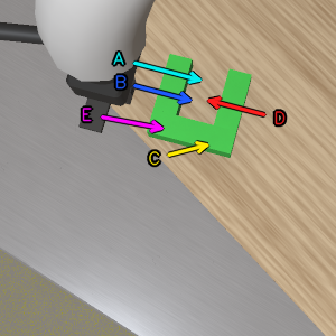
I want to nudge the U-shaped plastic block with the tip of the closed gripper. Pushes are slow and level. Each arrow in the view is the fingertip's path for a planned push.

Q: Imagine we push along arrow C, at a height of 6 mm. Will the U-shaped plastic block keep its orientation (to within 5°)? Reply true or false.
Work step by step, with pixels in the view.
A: The push goes from (169, 154) to (206, 145).
In the view, it goes mostly right.
The center of mass is at (198, 111).
The push's line passes below the center of mass.
Pushing right, below the center of mass, turns it counterclockwise.
Answer: false
